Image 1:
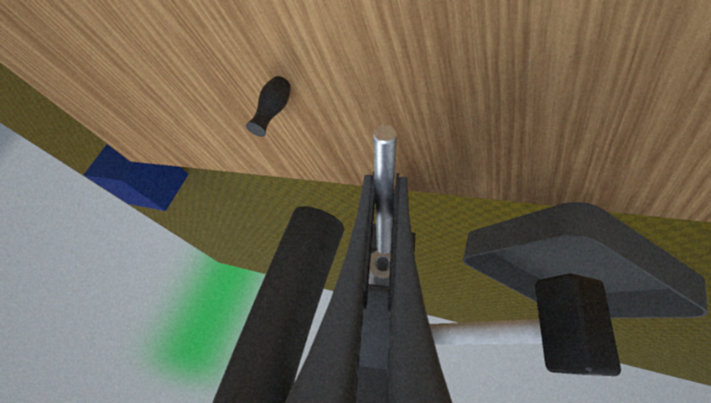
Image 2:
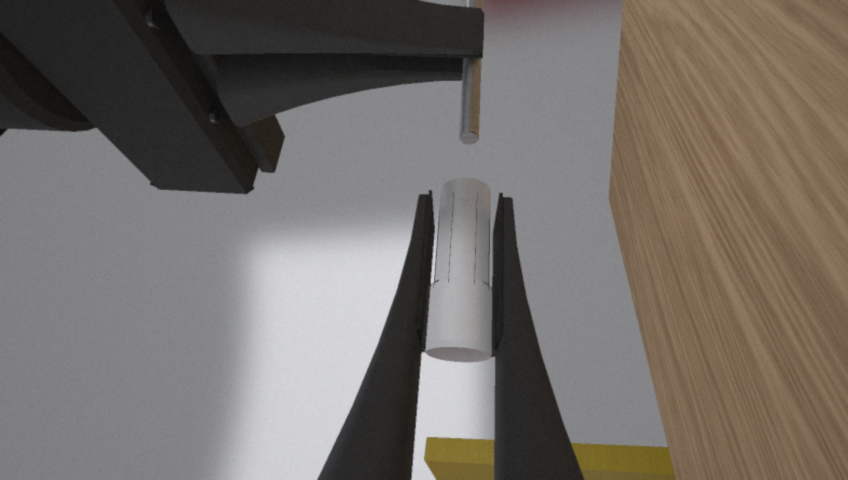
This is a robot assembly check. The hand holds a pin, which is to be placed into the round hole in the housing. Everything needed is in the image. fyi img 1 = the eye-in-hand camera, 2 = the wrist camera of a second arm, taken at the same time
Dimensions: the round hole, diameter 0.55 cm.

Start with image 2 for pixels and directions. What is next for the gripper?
It's lined up and straight, so slide it straight in.
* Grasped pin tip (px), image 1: (384, 247)
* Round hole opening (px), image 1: (382, 263)
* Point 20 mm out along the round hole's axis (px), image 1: (384, 243)
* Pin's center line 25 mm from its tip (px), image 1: (384, 214)
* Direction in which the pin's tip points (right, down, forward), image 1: [0.06, 0.49, 0.87]
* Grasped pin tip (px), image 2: (468, 138)
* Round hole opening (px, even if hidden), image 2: (465, 192)
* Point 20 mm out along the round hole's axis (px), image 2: (468, 125)
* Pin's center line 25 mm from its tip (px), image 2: (472, 68)
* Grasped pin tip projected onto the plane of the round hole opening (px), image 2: (466, 192)
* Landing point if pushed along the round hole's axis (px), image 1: (382, 263)
